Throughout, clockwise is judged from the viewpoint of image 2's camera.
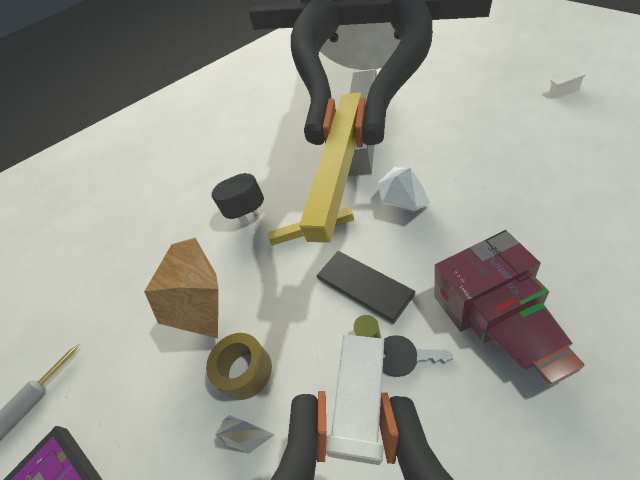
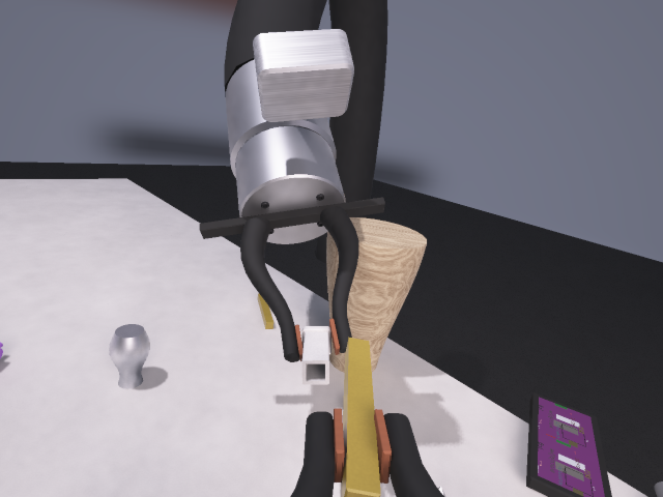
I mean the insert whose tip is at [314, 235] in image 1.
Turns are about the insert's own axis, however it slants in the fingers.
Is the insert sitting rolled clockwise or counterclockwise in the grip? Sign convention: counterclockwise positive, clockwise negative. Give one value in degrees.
-8
